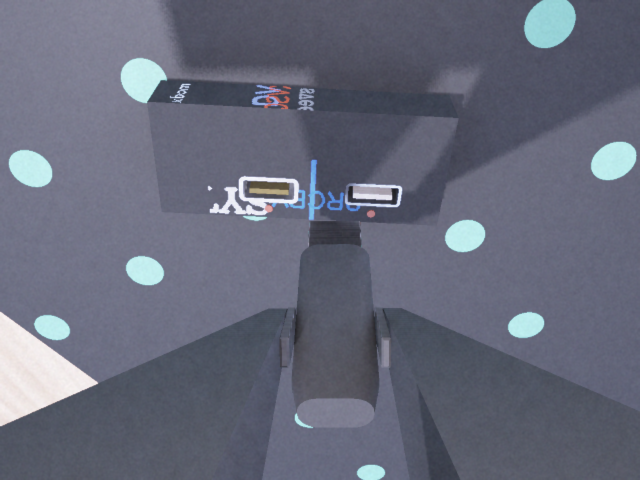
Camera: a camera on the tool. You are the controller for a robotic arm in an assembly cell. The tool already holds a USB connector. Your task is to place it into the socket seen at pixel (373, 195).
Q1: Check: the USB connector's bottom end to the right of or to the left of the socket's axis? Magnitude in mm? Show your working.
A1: Leading end at (334, 228), socket at (373, 195)
Gap along the axis ≈ 8.6 mm
Pushed straight in, it lands at (334, 208)
Its miss has a component of 39.1 px left
Scale that way ≈ 4.05 px/mm
Offset = 39.1 / 4.05 = 9.7 mm
Answer: 9.7 mm left
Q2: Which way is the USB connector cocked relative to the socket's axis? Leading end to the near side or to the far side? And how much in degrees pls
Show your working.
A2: If it were straight, the USB connector would be seen about 35° from end-on
It's seen about 35° from end-on
Its rear end leans 35 - 35 = 0°
Answer: 0°
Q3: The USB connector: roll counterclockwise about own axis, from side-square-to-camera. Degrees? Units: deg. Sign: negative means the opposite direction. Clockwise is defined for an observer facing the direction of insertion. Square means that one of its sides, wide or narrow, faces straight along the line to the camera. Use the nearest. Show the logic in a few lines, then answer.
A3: Across its leading end, its midline runs from (309, 228) to (360, 228)
Square to the camera, that would run from (309, 228) to (360, 228)
So it's rolled about 0°
Answer: 0
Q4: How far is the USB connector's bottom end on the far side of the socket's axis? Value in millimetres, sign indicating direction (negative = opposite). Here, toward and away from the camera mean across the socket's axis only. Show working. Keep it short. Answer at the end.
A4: Leading end at (334, 228), socket at (373, 195)
Gap along the axis ≈ 8.6 mm
Pushed straight in, it lands at (334, 208)
Its miss has a component of 10.8 px to the far side
Scale that way ≈ 3.41 px/mm
Offset = 10.8 / 3.41 = 3.2 mm
Answer: +3.2
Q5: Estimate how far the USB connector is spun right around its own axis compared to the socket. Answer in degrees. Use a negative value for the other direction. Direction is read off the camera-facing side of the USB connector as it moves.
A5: -4
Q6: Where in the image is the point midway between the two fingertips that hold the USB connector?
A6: (335, 319)
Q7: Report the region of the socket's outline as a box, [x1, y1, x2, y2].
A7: [347, 185, 399, 204]
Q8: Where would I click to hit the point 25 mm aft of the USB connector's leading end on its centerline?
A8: (335, 298)
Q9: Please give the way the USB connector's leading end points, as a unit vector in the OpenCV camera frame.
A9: [0.02, -0.59, 0.81]
